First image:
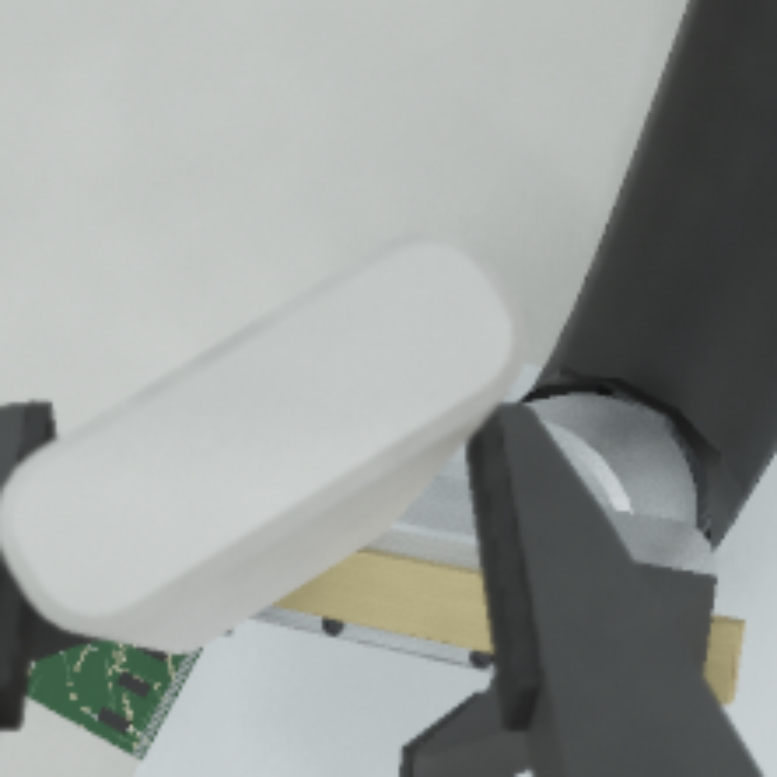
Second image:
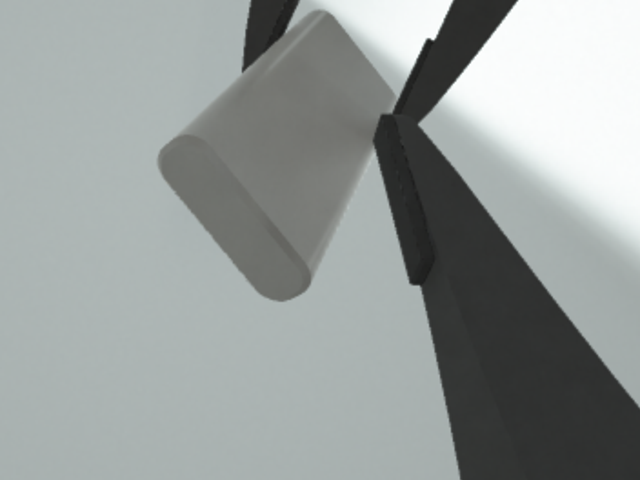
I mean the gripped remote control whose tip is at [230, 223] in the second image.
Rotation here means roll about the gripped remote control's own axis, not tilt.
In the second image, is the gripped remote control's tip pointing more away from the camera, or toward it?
toward
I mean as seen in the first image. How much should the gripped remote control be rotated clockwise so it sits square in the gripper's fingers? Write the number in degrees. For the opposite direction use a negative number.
32
